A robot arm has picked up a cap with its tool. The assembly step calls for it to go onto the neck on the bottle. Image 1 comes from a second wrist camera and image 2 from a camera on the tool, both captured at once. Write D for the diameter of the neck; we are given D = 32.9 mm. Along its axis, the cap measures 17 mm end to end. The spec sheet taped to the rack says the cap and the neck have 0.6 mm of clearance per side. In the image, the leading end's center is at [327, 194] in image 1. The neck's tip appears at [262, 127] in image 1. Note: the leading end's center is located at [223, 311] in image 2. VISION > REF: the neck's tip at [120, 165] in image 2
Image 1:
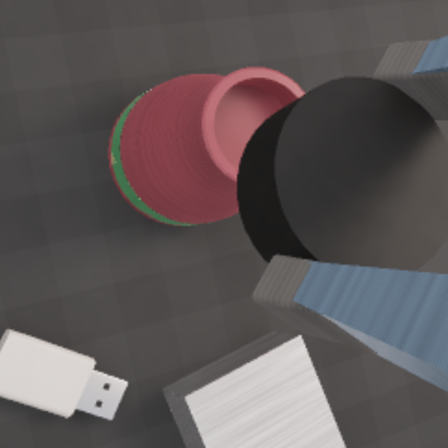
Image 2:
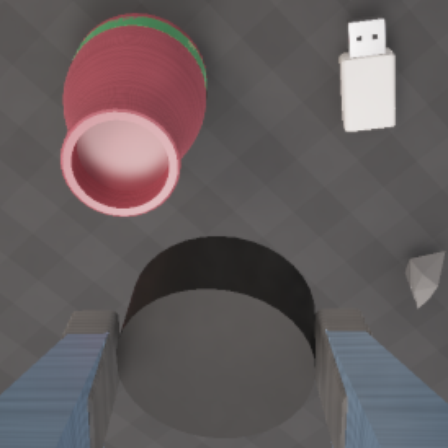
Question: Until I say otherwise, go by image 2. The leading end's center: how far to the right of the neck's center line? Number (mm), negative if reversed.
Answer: +27.4
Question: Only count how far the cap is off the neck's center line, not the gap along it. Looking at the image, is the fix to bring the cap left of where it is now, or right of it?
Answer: The fix is to bring it left.
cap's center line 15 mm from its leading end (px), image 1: [365, 179]
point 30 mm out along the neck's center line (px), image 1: [311, 110]
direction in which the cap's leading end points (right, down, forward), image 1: [-0.57, 0.21, 0.80]
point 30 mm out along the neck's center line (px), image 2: [108, 219]
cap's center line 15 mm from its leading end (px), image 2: [215, 361]
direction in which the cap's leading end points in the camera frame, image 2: [0.09, -0.56, 0.82]
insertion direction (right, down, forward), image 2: [-0.02, -0.53, 0.85]
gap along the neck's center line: 67.5 mm
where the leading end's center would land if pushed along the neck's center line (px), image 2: [220, 167]
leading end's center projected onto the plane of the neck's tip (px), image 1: [208, 213]
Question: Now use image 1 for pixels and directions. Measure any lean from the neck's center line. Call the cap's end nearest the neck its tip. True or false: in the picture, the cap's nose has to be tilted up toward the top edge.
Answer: True
